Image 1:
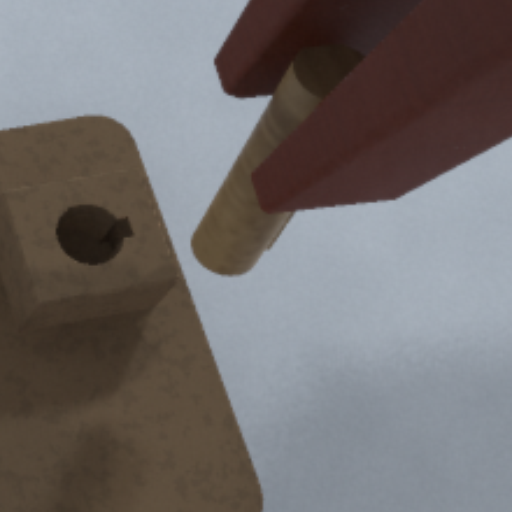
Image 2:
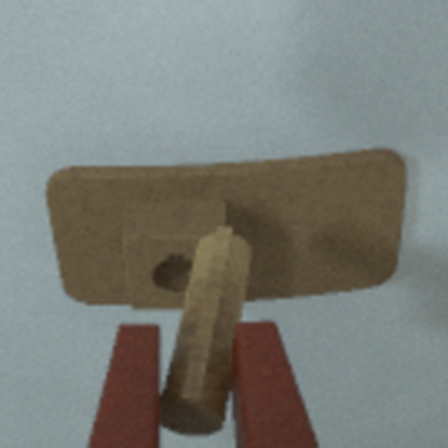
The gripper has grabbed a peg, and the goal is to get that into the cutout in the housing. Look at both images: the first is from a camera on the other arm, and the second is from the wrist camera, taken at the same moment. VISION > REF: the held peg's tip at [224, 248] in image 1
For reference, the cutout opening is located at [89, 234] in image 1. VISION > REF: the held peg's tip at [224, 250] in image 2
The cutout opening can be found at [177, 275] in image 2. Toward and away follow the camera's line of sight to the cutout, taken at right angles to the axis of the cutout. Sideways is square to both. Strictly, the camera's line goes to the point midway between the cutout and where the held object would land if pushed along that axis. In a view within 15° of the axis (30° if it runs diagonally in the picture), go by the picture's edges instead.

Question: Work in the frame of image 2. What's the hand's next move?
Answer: Swing the peg's back end 9 degrees right, pivoting on its tip. Roll it 3 degrees counterclockwise, as seen from its back end. Move the peg 8.0 mm left and 14.1 mm away from the camera. Then slide it straight in.
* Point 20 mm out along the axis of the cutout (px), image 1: [136, 169]
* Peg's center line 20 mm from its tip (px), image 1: [279, 159]
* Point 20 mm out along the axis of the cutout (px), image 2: [176, 355]
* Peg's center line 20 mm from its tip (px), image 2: [207, 337]
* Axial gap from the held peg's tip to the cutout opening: 7.7 mm
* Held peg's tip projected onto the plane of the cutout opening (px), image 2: [222, 221]
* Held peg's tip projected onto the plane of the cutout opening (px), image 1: [202, 270]

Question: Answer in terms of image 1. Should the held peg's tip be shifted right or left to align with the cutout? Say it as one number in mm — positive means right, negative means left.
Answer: -15.0

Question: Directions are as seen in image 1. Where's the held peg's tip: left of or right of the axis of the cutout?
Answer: Right
